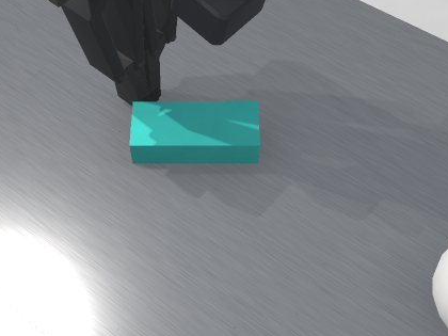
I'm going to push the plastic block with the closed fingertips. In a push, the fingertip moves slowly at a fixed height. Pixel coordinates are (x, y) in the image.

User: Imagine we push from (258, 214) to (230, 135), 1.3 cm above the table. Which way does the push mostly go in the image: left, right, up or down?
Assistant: up

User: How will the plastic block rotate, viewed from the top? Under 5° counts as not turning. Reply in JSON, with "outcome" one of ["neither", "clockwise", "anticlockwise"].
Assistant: {"outcome": "anticlockwise"}
